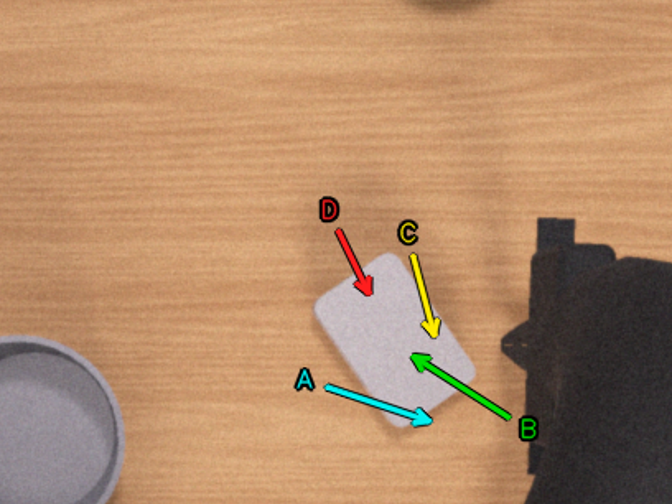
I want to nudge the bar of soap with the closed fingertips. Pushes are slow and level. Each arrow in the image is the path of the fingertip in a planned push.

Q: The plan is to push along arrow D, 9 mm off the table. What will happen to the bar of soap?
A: It slides along with almost no turn.
